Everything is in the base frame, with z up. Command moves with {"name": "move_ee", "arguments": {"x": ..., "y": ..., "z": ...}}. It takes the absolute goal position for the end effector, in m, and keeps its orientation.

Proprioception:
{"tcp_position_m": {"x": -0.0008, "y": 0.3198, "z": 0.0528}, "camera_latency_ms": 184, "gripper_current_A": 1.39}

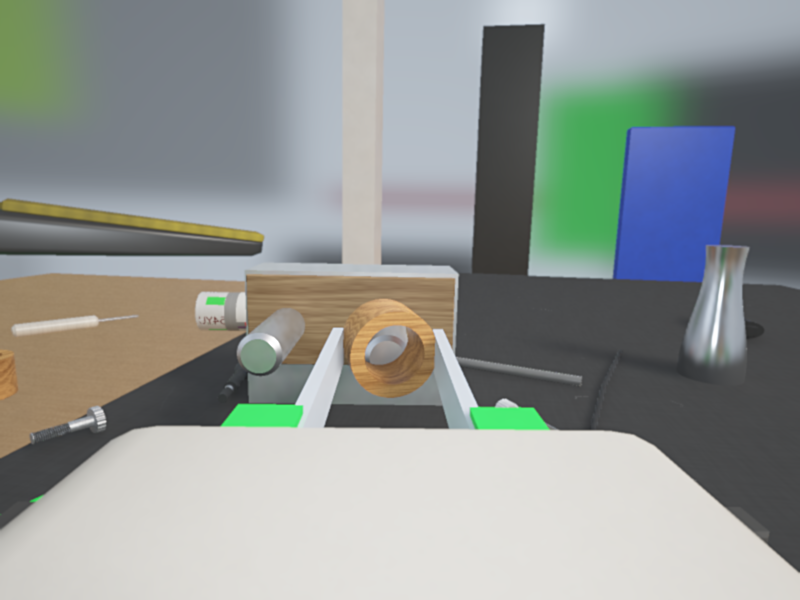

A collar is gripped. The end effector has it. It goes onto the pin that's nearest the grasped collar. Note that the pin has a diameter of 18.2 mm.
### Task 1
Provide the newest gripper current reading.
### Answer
1.39 A
